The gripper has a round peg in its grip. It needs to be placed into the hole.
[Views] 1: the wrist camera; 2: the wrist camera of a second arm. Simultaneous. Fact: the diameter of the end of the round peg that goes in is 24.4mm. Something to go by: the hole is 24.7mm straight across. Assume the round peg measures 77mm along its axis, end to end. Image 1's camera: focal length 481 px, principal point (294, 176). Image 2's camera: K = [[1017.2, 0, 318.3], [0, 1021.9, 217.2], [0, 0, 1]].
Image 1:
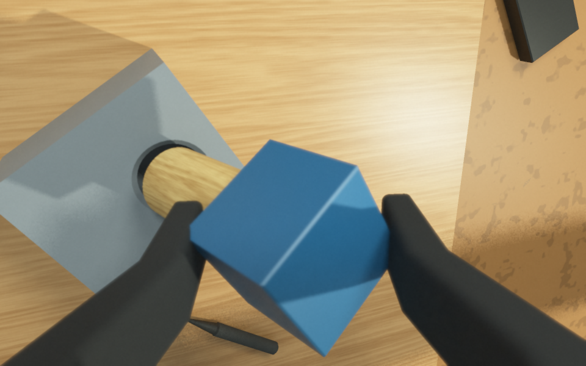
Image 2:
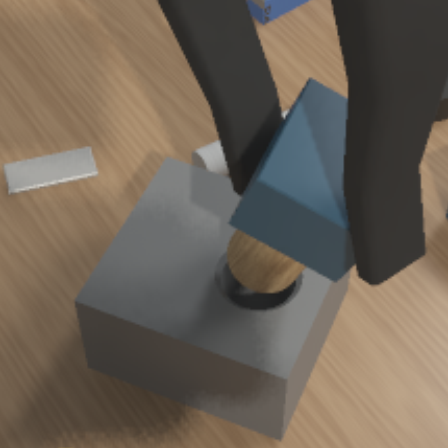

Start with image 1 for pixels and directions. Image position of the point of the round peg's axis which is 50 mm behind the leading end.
(268, 229)
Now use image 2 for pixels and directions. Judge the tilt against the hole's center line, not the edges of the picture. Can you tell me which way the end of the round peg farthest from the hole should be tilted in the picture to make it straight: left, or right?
Left
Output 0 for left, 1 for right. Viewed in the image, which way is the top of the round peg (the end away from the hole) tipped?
1
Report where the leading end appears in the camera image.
(264, 256)
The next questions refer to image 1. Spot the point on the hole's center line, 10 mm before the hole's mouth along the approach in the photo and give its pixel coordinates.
(177, 188)
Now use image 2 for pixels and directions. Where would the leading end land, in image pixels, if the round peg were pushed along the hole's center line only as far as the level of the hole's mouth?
(263, 272)
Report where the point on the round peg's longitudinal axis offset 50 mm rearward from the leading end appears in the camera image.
(311, 198)
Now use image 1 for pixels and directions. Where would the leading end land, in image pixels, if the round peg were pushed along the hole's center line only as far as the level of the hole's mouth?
(172, 173)
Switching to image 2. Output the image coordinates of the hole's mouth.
(258, 274)
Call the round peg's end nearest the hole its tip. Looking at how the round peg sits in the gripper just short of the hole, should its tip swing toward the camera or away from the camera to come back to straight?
Its tip should swing 16.3° toward the camera.
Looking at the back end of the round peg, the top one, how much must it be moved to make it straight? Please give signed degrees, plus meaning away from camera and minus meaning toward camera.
+16.3°
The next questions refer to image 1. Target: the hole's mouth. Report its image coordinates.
(173, 178)
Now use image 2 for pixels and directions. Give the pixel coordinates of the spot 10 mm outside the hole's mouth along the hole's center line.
(259, 256)
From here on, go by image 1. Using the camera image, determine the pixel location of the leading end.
(176, 182)
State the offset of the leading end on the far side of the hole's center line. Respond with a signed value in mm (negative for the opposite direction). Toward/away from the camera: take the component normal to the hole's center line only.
-1.7
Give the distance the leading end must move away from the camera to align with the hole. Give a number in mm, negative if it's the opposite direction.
+1.7
